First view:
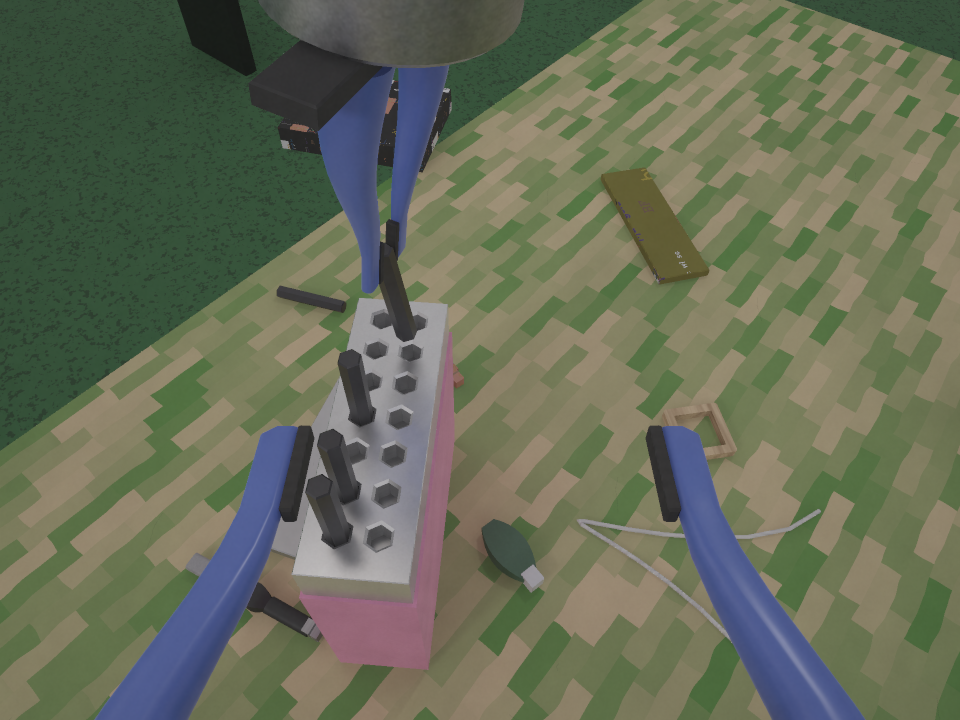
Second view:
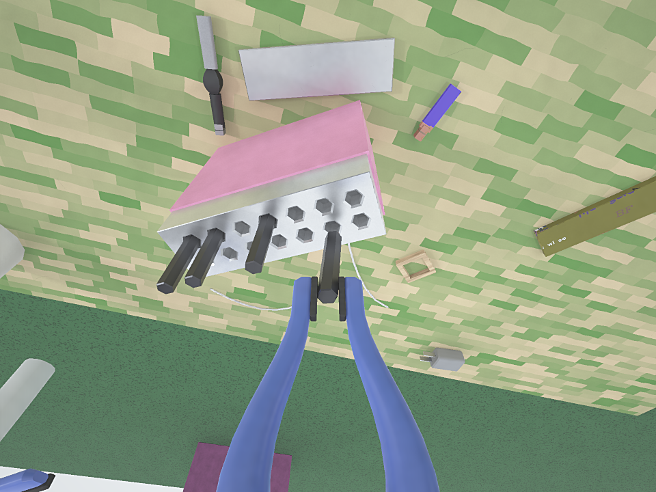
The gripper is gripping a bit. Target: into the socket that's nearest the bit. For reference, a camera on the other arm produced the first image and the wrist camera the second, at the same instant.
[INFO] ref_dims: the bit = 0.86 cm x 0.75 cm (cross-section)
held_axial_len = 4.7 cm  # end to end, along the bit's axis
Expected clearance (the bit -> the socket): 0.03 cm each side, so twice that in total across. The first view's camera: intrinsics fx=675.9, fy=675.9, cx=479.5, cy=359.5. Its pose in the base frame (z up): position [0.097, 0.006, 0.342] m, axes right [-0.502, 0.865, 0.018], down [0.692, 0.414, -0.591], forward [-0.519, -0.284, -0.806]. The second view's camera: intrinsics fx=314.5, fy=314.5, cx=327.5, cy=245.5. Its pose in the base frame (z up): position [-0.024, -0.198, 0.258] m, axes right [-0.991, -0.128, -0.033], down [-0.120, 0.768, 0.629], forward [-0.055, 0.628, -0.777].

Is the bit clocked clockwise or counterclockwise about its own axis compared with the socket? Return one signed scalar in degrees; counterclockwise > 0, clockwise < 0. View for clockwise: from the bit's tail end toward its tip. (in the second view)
-10
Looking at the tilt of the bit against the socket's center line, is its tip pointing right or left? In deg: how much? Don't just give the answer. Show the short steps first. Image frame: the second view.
Tip at (333, 237)
30 mm back along its center line: (329, 271)
If it were straight, that would be at (332, 278)
The difference has a component of 2.6 px left
At about 2.27 px/mm, that's 2.6 / 2.27 = 1.1 mm
Its tail end leans asin(1.1 / 30) = 2° that way, so its tip points right
Answer: 2° right
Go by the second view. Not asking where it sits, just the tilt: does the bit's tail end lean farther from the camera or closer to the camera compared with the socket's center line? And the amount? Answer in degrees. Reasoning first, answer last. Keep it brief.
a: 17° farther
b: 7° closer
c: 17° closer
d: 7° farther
Tip at (333, 237)
30 mm back along its center line: (329, 271)
If it were straight, that would be at (332, 278)
The difference has a component of 6.1 px closer to the camera
At about 1.64 px/mm, that's 6.1 / 1.64 = 3.7 mm
Its tail end leans asin(3.7 / 30) = 7° that way, so its tip points farther from the camera
Answer: b
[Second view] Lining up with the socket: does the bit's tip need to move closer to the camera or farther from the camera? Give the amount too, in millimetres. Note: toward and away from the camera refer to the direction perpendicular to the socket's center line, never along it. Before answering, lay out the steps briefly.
The second view: tip at (333, 237), socket at (332, 228)
The first view: tip at (407, 334), socket at (410, 351)
Let g be the gap along the axis, d the offset away from the second view's camera, and s the offset to the right in the second view
s ≈ 0.8 mm
In the second view it looks 4.3 mm out along the axis: 0.59 g + 0.81 d = 4.3
In the first view it looks 6.7 mm out along the axis: 0.6 g - 0.42 d + 0.67 s = 6.7
Solving: g = 9.3 mm, d = -1.4 mm
Answer: 1.4 mm farther
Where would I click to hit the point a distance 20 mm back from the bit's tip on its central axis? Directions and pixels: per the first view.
(396, 301)
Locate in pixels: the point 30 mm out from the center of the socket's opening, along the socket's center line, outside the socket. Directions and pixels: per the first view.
(405, 303)
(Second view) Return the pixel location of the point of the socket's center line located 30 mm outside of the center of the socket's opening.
(330, 266)
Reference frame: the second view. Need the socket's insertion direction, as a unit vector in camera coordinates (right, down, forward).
[0.03, -0.63, 0.78]
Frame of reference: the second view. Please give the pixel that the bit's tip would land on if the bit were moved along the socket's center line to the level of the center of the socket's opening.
(333, 226)
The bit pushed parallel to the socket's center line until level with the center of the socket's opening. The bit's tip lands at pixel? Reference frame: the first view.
(408, 348)
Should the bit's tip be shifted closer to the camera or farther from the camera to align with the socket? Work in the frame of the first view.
Closer
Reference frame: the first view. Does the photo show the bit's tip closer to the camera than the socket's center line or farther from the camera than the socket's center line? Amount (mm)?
1.4 mm farther
